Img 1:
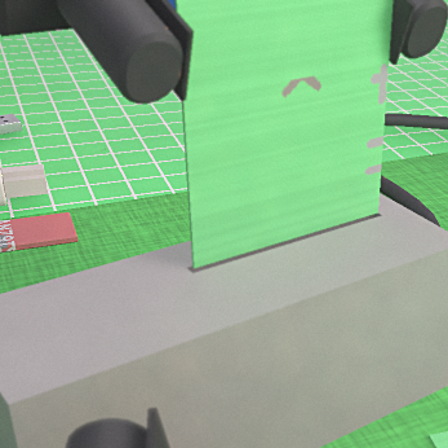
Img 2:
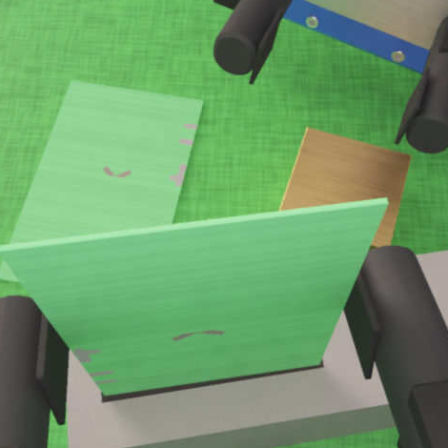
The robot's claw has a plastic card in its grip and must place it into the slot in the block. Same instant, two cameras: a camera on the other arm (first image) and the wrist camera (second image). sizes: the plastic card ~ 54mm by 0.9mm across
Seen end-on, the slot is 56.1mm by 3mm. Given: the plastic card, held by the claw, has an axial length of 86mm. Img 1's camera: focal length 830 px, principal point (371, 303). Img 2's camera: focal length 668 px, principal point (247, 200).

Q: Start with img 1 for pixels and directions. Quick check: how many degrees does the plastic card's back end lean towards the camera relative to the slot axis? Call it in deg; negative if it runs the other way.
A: +0.9
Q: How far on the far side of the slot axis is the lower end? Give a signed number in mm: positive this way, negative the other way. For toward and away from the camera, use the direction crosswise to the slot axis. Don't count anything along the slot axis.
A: 0.0
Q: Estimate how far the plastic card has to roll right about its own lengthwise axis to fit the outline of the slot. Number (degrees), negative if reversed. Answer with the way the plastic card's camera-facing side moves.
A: +0.7
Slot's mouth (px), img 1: (291, 239)
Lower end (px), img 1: (291, 238)
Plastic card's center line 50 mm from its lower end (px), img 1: (293, 32)
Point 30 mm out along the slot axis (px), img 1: (292, 122)
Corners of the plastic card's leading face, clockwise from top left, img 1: (197, 265), (371, 213), (373, 214), (199, 267)
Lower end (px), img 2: (213, 378)
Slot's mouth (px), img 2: (213, 378)
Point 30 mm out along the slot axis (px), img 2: (209, 345)
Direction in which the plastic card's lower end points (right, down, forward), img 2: [-0.02, 0.48, 0.88]
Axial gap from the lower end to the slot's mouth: 0.4 mm
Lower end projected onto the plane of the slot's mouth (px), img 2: (213, 378)
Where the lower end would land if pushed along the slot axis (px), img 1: (291, 239)
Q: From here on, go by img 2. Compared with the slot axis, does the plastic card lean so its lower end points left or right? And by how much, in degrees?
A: Left, 0.4 degrees
